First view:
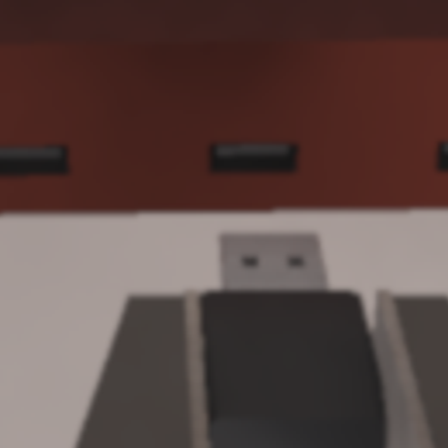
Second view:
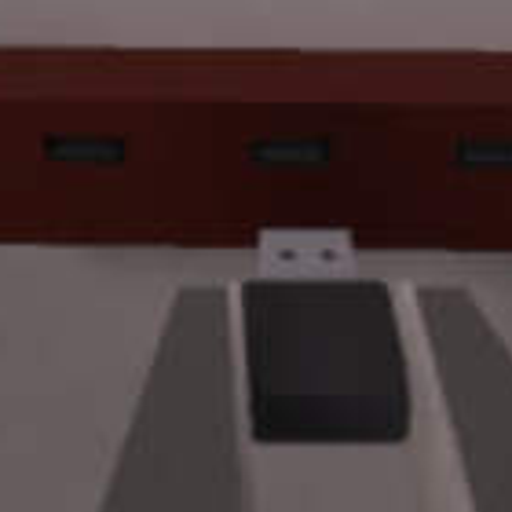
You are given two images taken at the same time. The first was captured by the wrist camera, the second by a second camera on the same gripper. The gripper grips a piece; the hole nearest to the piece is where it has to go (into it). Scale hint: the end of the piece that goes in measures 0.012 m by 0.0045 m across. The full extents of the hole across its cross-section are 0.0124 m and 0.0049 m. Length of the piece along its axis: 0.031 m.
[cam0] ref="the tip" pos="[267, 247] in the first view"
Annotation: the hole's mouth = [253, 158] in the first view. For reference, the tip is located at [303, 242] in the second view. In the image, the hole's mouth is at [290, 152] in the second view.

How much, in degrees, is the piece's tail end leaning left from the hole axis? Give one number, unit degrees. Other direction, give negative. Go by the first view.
1.3

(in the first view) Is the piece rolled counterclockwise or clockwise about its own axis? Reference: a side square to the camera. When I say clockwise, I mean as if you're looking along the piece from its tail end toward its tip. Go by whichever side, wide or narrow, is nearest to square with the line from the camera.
Clockwise

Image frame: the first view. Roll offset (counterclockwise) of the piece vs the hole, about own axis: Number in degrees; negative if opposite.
0.0

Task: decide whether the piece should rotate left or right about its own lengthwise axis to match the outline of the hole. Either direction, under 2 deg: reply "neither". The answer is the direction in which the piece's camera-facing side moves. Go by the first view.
neither

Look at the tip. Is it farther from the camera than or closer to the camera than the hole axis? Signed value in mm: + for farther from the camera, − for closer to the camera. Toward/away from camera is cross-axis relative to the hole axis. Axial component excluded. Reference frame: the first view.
-0.8
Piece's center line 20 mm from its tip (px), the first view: [285, 363]
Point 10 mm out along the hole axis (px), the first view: [261, 201]
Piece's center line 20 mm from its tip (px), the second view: [318, 346]
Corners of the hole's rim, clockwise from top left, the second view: [250, 138], [332, 139], [331, 166], [249, 165]
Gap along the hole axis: 20.6 mm
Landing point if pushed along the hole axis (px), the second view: [293, 156]
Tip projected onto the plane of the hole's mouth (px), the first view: [250, 153]
